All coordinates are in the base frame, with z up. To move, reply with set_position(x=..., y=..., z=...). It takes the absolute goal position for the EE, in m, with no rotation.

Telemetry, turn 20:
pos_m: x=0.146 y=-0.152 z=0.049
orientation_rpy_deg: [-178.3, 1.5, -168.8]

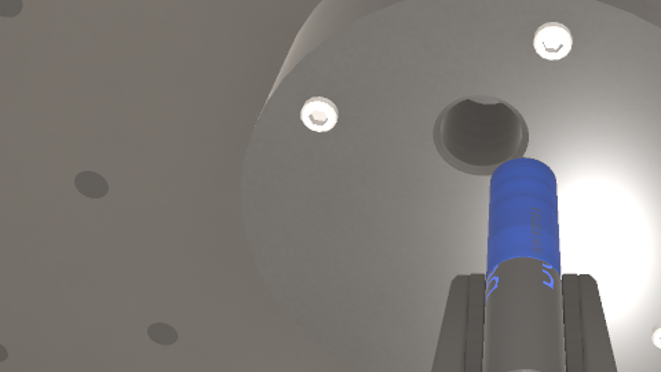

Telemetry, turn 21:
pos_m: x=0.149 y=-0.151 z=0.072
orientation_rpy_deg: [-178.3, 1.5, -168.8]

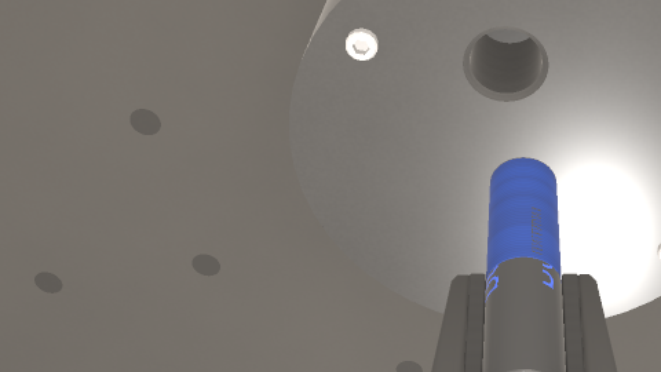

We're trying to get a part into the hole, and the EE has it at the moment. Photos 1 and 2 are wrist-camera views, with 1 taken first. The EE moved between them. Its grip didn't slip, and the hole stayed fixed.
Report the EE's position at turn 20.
x=0.146 y=-0.152 z=0.049

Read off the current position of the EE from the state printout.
x=0.149 y=-0.151 z=0.072

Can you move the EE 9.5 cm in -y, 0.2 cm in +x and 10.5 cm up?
set_position(x=0.151, y=-0.246, z=0.177)
